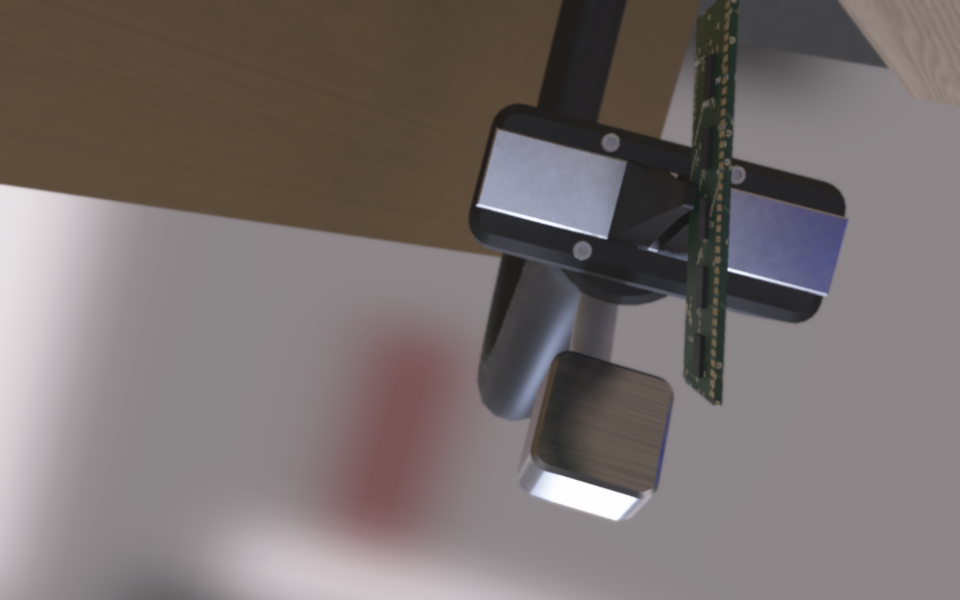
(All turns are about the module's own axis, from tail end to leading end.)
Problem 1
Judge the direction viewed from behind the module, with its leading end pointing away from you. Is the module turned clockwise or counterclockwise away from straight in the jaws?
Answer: clockwise

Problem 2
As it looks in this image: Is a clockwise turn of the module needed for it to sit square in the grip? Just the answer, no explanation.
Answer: yes

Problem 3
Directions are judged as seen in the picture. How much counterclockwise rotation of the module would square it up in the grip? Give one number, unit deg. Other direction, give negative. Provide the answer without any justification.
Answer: -13.2

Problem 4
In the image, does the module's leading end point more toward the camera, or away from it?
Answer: toward
